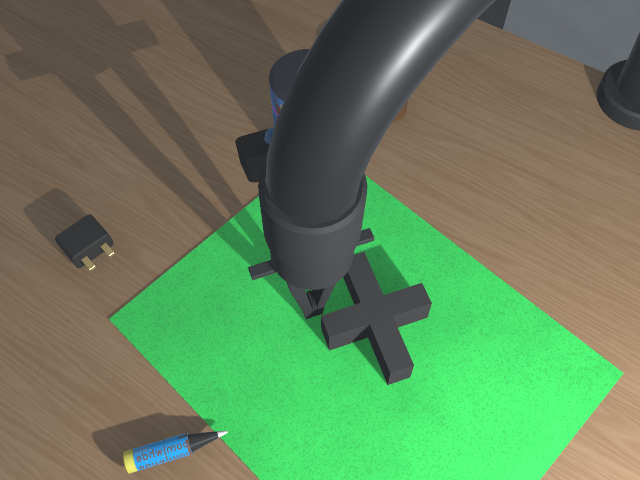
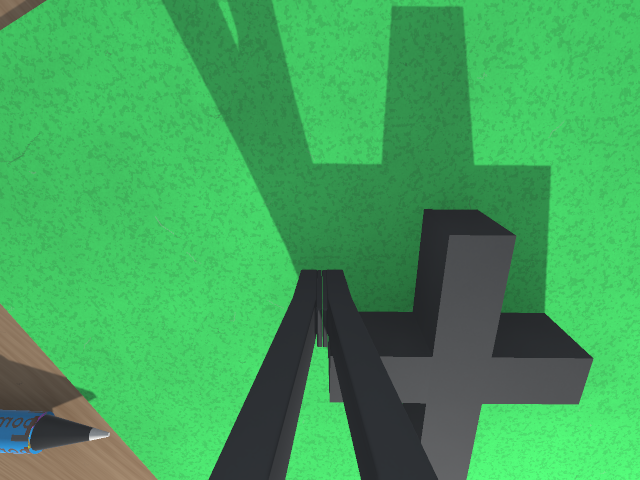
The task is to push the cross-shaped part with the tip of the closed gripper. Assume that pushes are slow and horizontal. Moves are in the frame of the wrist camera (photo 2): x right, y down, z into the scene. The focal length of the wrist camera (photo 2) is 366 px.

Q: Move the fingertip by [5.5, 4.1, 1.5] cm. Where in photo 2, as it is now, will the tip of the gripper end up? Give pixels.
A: [444, 373]

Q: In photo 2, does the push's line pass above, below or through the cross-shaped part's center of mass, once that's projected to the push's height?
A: Below it

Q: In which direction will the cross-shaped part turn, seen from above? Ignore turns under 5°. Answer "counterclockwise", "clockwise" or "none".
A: counterclockwise
